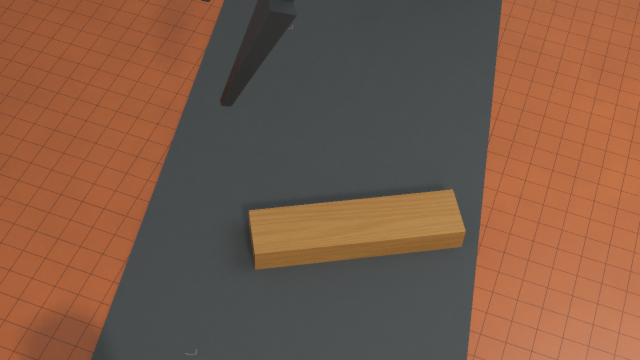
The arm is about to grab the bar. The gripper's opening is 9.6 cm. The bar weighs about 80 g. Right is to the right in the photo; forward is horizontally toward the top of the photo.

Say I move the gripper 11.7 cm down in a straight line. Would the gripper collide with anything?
No
